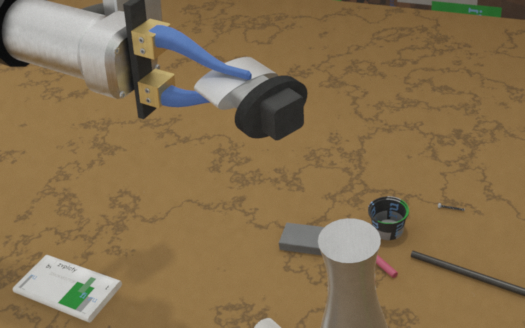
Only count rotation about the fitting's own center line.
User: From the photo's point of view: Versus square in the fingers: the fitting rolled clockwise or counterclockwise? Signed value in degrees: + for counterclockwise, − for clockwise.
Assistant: 6
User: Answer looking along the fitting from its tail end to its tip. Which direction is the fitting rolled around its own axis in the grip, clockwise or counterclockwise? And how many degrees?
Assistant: 6° clockwise
